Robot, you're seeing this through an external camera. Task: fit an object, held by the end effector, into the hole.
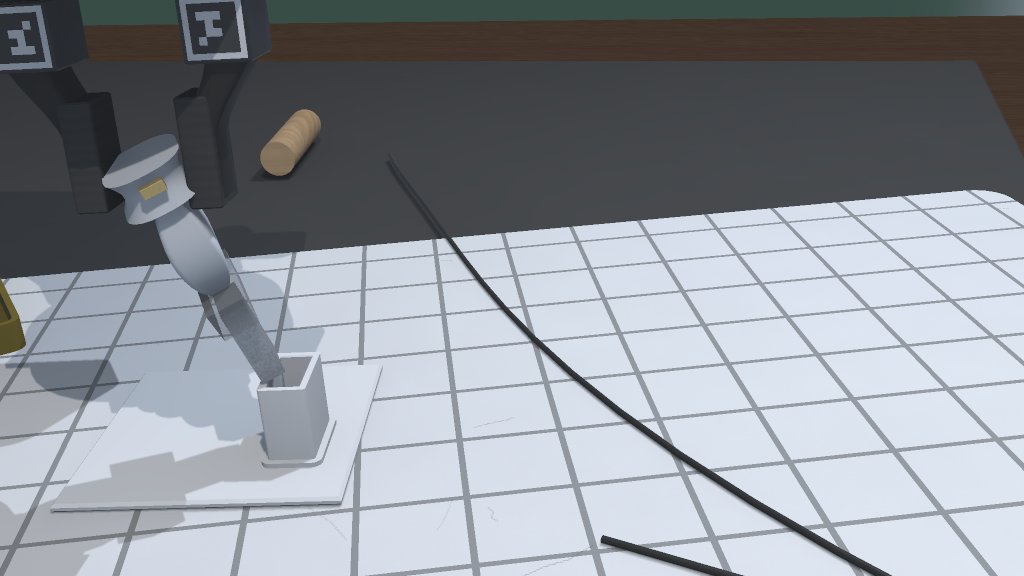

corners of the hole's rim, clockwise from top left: x=280, y=356, x=311, y=355, x=298, y=385, x=265, y=387
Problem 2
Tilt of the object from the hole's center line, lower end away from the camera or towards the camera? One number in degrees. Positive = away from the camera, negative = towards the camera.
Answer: 5
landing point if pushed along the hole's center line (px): x=270, y=370
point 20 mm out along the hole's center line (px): x=279, y=308
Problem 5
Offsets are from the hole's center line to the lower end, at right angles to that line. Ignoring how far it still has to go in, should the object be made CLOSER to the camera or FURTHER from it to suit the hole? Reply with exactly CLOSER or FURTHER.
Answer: CLOSER
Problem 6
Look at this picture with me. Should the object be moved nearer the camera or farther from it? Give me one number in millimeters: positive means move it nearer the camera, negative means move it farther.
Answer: +2.2 mm
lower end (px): x=269, y=365
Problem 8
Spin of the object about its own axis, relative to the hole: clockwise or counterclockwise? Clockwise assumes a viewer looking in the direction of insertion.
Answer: counterclockwise
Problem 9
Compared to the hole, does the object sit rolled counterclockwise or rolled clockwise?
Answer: counterclockwise
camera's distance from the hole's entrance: 33.4 cm
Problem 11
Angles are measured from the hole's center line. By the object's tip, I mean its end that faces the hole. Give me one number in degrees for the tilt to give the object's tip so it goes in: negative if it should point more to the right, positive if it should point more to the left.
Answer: +19°
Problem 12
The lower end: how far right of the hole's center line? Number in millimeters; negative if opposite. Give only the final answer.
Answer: -5.4
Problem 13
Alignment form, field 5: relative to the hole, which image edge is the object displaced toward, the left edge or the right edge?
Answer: Left edge
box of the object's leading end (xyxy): [253, 347, 285, 384]
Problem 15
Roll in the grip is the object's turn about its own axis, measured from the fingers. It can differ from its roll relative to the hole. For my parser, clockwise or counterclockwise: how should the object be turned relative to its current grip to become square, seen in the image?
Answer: clockwise
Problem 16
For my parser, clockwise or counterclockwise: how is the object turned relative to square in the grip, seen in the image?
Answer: counterclockwise
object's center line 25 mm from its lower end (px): x=227, y=299
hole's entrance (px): x=289, y=370
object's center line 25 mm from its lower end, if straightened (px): x=256, y=287
